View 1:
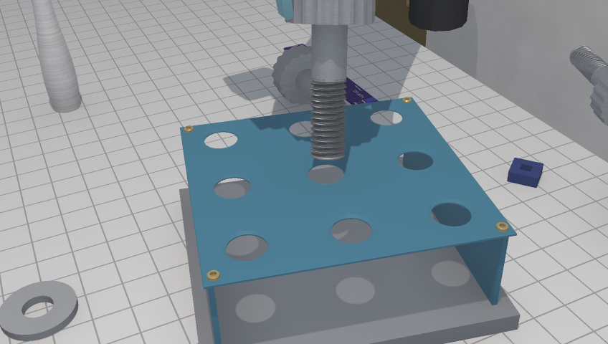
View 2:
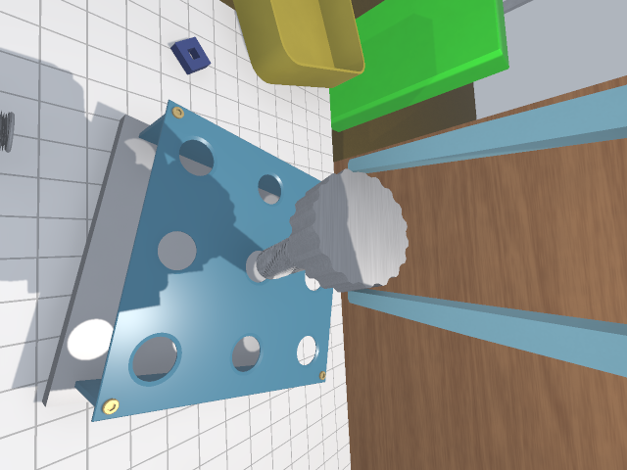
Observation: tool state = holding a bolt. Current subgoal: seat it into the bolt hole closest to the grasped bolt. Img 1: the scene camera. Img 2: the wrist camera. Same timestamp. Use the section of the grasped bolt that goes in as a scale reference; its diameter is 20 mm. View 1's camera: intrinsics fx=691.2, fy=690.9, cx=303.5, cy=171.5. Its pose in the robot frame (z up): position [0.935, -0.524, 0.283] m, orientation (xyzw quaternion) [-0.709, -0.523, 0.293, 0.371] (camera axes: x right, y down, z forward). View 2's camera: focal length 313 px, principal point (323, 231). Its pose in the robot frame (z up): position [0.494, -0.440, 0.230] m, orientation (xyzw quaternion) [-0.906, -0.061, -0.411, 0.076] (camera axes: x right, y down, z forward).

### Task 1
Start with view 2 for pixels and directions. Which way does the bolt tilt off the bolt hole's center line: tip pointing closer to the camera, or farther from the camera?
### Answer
Farther

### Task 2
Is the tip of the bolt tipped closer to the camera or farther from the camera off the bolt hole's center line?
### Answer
Farther

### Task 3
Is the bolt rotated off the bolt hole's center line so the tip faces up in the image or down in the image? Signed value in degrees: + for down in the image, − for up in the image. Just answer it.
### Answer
8.5

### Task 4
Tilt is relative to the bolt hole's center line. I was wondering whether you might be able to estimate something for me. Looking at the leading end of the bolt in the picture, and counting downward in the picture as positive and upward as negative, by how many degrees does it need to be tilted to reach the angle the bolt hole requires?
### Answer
-8.5°
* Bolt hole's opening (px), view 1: (325, 172)
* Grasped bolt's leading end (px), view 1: (327, 156)
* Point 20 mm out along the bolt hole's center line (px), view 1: (325, 142)
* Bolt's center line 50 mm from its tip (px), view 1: (329, 67)
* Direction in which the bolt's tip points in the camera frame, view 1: [-0.01, 0.96, 0.27]
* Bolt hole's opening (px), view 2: (259, 266)
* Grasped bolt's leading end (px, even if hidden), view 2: (270, 264)
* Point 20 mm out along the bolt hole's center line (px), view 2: (280, 265)
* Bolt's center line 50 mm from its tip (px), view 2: (310, 248)
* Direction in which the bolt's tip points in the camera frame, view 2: [-0.54, 0.25, 0.81]
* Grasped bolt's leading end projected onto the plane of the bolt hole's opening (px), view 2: (259, 264)
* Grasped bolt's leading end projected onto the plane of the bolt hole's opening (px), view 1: (327, 171)
